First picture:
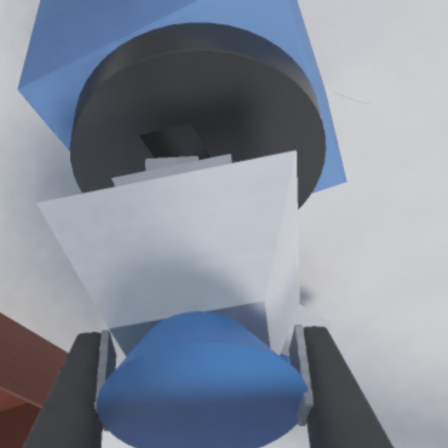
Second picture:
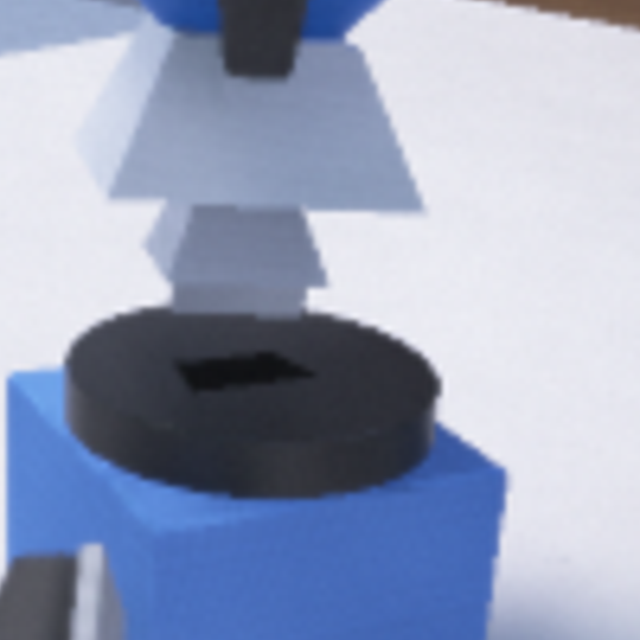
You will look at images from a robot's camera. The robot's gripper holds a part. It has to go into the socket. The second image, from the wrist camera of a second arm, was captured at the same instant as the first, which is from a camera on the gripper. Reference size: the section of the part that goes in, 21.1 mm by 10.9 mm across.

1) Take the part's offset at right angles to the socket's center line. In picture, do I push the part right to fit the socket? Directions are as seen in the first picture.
Yes

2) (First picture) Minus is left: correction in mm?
1.0 mm

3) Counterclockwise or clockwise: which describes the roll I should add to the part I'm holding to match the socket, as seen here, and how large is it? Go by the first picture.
Counterclockwise, 15.5°.

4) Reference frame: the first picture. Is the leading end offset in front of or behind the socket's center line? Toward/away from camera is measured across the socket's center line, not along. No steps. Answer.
in front

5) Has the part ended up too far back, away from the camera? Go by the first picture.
No

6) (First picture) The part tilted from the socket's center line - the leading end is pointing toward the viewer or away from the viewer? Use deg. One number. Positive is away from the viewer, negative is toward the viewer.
-0.6

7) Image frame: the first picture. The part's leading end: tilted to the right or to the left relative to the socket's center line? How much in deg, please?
left, 4.6°

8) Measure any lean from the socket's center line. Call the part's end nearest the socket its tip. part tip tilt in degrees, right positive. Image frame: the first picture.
-4.6
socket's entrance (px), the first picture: [184, 160]
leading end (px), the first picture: [180, 188]
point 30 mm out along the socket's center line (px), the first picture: [185, 259]
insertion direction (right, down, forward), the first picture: [-0.02, -0.84, 0.54]
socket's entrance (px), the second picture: [240, 370]
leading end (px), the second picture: [231, 305]
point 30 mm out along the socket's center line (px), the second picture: [252, 188]
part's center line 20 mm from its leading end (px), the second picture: [240, 178]
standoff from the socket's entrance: 11.3 mm
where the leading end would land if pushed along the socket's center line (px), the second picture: [227, 372]
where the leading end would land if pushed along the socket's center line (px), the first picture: [180, 154]
